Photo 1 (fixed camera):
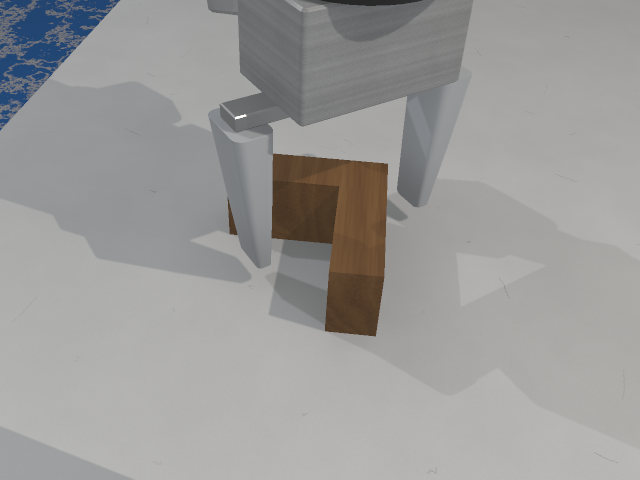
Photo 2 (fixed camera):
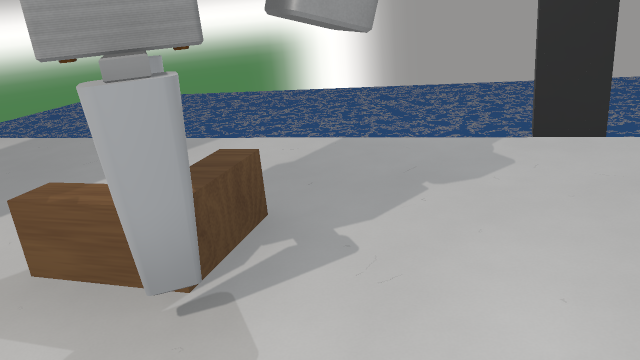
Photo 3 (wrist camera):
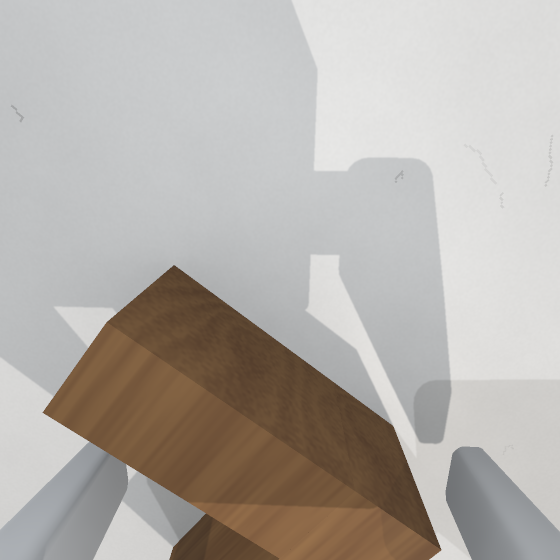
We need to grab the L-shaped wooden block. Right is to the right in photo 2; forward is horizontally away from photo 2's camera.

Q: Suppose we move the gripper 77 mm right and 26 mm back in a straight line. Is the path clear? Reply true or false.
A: false
